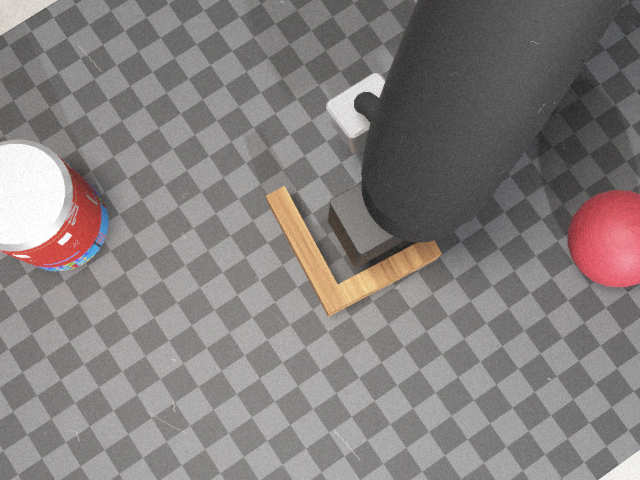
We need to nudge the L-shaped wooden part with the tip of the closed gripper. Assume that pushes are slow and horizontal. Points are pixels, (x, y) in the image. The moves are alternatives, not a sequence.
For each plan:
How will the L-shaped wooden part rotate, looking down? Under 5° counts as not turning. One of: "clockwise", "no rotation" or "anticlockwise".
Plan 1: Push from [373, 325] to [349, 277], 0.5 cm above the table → no rotation
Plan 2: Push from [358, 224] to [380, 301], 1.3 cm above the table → clockwise
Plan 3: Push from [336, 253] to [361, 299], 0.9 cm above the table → no rotation
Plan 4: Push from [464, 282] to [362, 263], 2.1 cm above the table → anticlockwise
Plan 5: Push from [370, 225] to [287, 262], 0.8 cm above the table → anticlockwise
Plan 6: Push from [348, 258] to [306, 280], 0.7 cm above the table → no rotation
